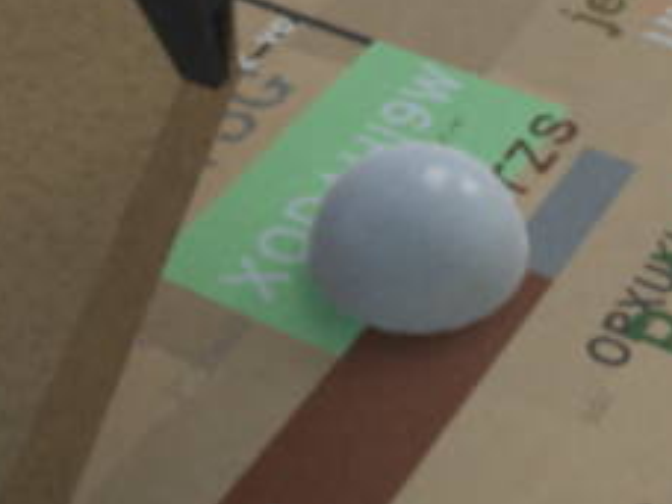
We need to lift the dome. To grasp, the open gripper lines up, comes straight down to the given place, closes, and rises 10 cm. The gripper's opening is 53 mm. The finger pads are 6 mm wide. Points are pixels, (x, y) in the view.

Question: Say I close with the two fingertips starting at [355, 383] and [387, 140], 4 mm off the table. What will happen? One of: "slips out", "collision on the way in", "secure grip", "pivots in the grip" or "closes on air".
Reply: secure grip
